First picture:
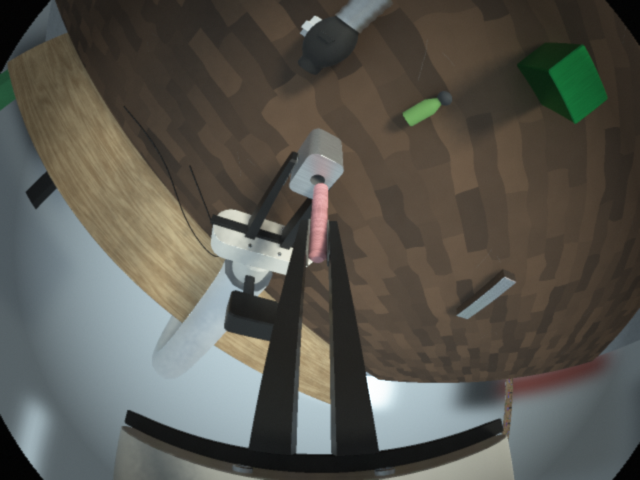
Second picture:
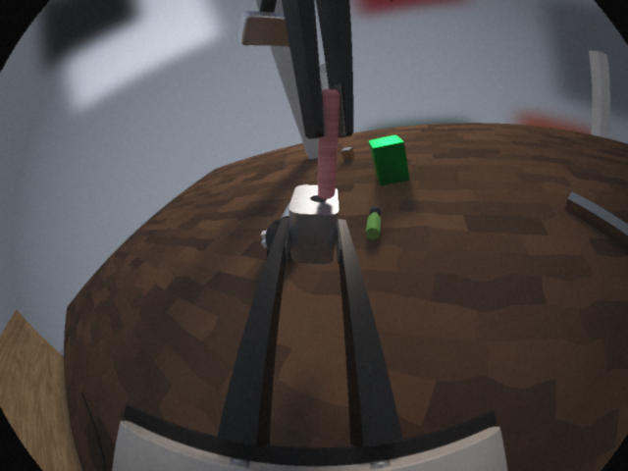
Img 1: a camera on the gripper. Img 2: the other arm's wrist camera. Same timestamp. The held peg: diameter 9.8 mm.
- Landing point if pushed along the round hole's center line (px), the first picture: (321, 184)
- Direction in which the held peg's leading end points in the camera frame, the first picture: [0.02, -0.82, 0.57]
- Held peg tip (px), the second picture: (326, 197)
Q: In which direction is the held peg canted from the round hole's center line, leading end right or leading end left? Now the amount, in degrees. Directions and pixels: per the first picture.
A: 1° right
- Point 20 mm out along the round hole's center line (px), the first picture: (316, 201)
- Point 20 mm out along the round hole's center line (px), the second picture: (320, 165)
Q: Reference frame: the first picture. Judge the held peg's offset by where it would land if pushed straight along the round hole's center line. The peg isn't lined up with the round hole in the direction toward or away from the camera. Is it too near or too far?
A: Too far
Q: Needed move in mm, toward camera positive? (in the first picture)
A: 4.2 mm
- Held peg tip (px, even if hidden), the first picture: (321, 187)
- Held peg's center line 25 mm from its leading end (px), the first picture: (319, 214)
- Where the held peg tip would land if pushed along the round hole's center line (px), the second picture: (326, 200)
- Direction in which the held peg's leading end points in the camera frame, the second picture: [-0.02, 0.82, 0.57]
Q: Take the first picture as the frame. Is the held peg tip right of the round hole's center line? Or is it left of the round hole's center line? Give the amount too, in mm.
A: 2.5 mm right
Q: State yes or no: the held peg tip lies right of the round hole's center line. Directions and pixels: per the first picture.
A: Yes
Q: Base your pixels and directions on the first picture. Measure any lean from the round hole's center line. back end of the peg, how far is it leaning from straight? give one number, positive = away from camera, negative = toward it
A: -2°
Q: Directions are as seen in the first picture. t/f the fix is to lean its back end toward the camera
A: false
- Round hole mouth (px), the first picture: (317, 180)
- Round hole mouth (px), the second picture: (318, 198)
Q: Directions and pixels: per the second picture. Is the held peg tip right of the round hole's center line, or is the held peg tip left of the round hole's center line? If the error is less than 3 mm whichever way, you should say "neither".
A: Right
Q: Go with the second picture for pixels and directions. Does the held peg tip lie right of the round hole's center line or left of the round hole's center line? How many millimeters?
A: 4.2 mm right
